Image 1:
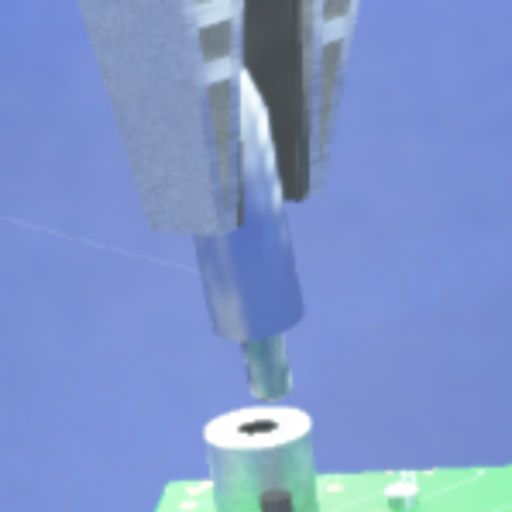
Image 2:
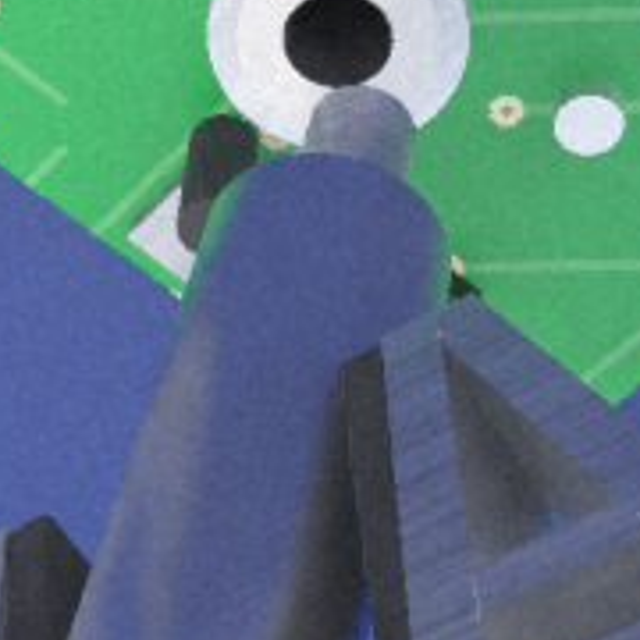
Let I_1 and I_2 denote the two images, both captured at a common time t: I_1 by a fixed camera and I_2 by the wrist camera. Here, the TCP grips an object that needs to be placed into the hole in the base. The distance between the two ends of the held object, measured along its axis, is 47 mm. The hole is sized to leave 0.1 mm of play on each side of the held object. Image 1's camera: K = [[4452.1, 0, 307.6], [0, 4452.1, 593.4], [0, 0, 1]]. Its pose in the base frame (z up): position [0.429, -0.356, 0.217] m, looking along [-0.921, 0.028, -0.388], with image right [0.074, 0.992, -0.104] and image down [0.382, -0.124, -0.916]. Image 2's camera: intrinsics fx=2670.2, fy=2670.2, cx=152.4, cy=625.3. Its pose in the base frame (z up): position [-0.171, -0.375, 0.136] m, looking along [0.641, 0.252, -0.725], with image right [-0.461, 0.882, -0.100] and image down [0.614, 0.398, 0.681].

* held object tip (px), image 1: [272, 394]
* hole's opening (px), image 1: [257, 427]
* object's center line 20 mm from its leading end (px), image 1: [245, 255]
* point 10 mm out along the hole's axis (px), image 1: [249, 354]
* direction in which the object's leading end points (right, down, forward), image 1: [0.17, 0.85, 0.49]
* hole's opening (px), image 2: [337, 39]
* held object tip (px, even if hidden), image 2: [365, 121]
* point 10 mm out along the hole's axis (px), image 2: [327, 146]
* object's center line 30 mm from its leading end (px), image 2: [251, 527]
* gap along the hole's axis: 4.5 mm
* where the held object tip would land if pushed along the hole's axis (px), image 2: [369, 73]
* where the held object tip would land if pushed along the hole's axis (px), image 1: [276, 427]

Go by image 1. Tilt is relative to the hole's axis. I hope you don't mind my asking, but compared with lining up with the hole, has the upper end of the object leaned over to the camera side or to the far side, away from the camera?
Camera side

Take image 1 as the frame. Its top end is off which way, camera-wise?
Toward the camera.

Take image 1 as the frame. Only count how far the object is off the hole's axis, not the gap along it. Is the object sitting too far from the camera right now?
No

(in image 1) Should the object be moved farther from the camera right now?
Yes

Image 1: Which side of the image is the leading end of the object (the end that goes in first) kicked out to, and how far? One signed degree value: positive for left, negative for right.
-4°

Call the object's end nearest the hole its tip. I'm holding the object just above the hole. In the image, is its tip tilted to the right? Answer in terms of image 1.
Yes
